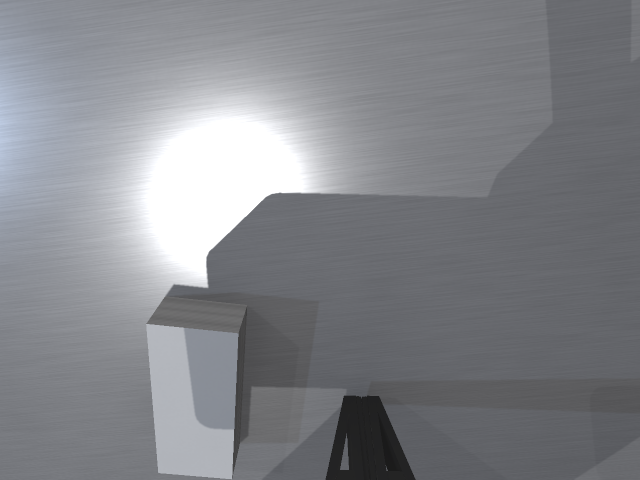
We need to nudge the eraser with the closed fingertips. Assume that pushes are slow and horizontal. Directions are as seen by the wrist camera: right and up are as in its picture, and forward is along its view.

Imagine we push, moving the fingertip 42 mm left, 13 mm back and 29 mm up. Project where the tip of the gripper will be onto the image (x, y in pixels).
(202, 316)

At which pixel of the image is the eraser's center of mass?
(200, 393)

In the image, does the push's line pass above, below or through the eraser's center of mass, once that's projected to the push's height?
Above it

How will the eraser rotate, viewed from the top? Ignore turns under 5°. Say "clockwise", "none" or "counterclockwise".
counterclockwise

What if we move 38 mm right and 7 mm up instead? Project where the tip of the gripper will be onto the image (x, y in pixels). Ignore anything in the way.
(488, 380)
